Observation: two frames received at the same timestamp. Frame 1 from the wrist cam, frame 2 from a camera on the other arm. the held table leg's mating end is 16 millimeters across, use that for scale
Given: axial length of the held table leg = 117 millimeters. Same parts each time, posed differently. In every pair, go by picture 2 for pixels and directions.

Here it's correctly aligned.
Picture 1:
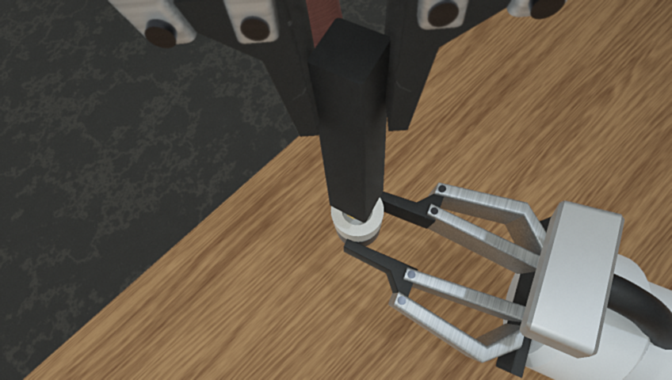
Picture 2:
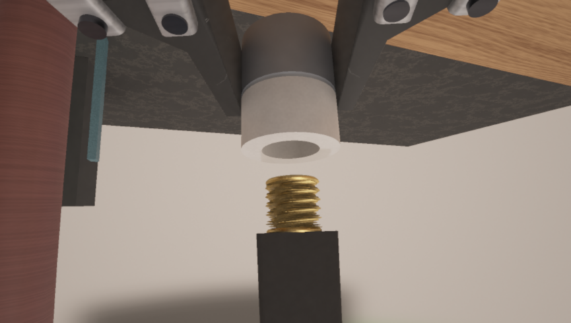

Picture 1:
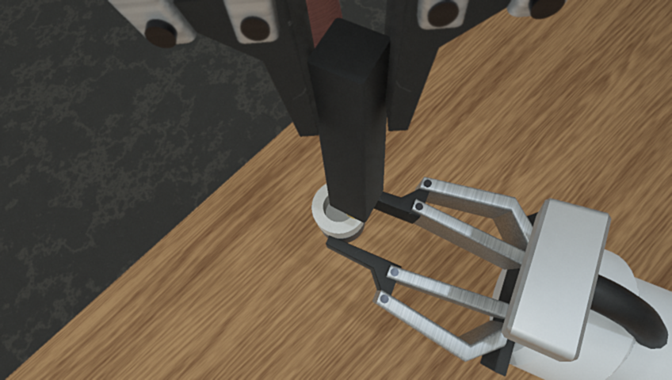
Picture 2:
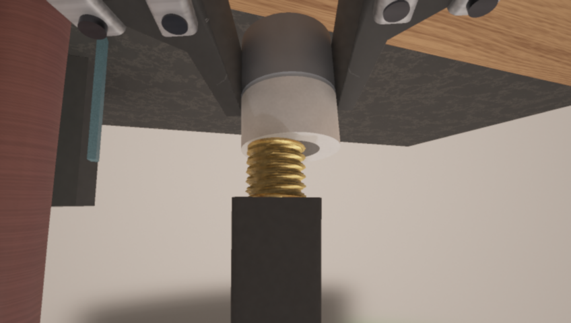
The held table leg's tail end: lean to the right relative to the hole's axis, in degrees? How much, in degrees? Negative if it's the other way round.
-2
